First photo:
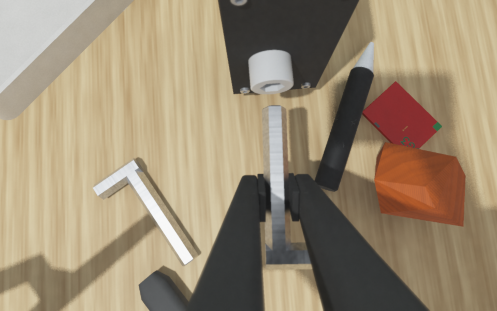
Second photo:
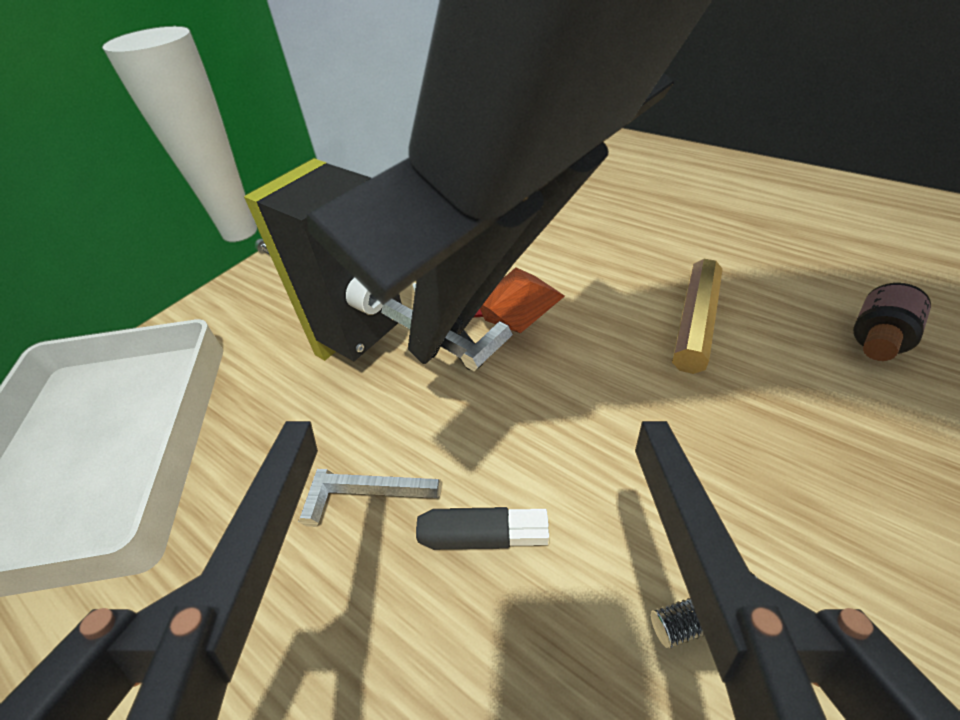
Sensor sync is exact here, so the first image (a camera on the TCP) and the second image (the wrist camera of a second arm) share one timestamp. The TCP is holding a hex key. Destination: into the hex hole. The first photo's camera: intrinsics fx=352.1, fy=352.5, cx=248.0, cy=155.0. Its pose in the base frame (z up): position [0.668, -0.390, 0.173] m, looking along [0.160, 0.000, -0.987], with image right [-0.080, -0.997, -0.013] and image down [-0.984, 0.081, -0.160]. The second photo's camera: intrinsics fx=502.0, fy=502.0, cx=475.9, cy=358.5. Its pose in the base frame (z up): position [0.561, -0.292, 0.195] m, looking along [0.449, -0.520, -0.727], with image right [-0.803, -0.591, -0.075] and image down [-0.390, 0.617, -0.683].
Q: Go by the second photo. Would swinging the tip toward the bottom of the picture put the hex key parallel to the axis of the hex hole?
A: yes
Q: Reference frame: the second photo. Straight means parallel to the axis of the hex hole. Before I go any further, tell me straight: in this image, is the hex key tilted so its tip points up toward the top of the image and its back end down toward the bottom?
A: Yes
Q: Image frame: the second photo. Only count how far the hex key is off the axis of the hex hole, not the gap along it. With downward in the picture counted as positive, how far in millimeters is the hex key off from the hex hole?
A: +0.8 mm
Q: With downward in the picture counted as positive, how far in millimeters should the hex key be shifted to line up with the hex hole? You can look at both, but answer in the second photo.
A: -0.8 mm
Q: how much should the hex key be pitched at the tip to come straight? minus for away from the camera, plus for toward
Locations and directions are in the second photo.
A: +2°
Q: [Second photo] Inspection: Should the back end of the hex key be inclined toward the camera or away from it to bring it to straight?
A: The back end should be inclined 2° away from the camera.
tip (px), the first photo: [274, 108]
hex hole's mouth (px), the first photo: [272, 87]
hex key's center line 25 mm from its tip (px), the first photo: [276, 176]
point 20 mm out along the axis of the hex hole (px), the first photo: [277, 141]
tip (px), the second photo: [387, 306]
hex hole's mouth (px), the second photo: [375, 298]
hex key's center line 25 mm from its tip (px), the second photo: [427, 328]
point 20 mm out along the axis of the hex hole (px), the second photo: [407, 314]
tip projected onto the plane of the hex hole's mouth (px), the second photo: [376, 301]
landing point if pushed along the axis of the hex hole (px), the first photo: [272, 88]
